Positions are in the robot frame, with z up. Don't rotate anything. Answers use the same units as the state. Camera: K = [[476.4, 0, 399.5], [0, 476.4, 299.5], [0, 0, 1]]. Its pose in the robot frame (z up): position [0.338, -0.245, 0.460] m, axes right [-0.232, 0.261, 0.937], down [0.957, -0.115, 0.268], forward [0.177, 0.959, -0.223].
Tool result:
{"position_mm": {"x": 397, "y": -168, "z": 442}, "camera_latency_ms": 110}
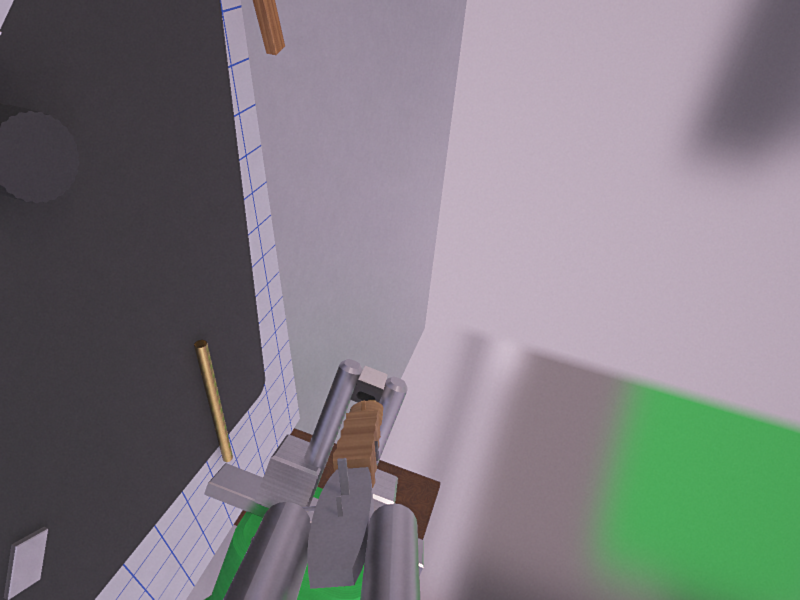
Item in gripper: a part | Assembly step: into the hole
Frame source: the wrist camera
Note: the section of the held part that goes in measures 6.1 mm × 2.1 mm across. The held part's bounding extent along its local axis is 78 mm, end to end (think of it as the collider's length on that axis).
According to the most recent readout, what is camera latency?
110 ms

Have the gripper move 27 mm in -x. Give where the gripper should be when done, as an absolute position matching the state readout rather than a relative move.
{"x": 370, "y": -168, "z": 442}

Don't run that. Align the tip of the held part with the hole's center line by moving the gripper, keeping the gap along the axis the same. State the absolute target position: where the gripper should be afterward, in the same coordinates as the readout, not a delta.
{"x": 400, "y": -168, "z": 440}
